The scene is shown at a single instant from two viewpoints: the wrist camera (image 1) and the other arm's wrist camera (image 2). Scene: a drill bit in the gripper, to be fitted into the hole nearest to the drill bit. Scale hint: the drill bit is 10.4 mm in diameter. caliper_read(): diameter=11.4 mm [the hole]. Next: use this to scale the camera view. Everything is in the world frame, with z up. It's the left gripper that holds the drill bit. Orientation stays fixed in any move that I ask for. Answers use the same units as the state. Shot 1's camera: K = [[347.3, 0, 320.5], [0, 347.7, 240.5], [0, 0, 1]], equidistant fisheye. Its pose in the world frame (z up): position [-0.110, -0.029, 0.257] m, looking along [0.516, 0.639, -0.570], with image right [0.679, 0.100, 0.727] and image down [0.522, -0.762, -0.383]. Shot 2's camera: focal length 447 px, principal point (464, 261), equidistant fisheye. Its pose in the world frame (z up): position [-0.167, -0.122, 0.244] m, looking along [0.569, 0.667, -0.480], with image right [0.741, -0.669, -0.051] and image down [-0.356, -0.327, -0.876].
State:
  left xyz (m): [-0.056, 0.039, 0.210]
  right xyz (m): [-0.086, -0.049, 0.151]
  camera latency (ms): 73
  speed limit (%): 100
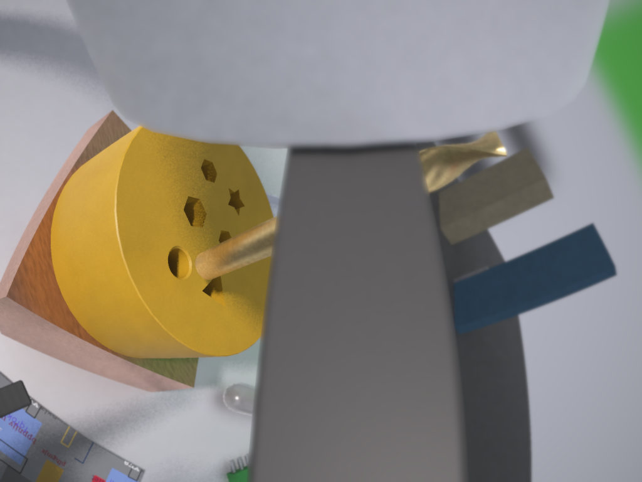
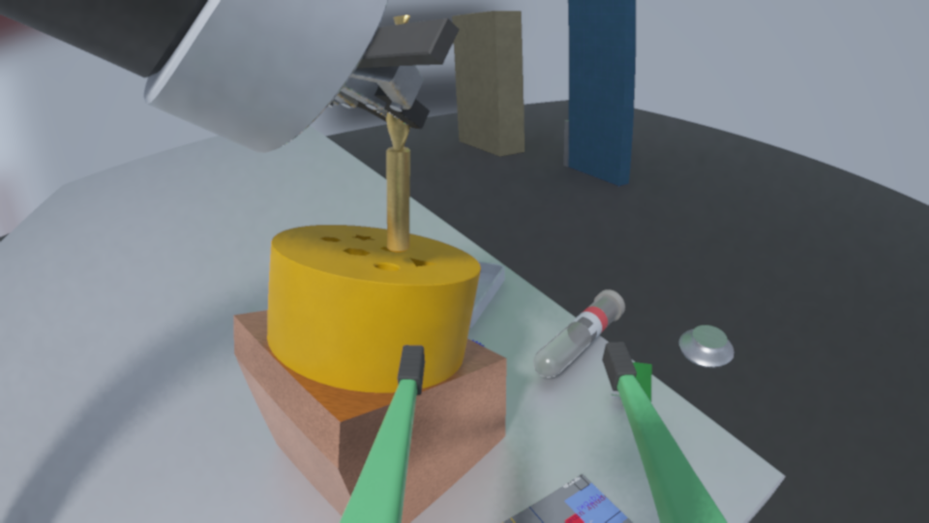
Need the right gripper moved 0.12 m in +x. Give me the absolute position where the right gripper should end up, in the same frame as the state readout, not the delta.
[0.034, -0.049, 0.151]
